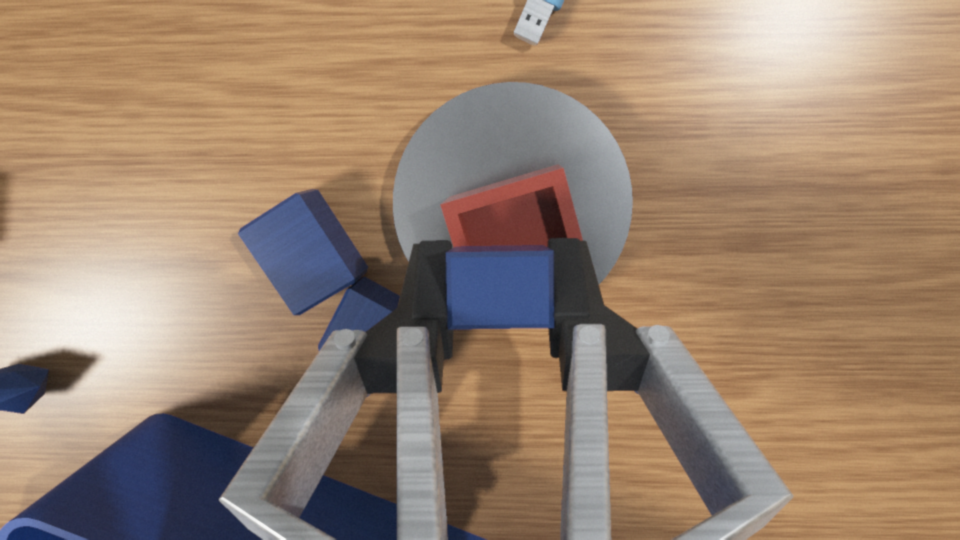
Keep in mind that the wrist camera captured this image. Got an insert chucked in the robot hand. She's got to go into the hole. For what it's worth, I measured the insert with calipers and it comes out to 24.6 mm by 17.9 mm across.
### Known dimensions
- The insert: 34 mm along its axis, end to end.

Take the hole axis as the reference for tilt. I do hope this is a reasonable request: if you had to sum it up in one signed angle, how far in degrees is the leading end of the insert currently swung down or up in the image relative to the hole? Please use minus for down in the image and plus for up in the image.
-8°
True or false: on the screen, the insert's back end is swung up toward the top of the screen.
True
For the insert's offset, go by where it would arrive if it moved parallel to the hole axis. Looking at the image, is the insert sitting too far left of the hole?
Yes
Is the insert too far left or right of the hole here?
left
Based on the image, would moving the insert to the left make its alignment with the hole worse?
Yes
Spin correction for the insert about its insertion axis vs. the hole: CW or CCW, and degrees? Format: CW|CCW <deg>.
CCW 15
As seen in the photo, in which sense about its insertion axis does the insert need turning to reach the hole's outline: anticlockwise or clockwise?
anticlockwise
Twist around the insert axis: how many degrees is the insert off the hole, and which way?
15°, clockwise
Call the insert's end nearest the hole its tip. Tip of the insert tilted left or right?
Left
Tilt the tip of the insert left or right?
Right
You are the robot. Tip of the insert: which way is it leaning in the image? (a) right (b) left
b
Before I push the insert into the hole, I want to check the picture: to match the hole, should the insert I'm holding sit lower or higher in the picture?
higher
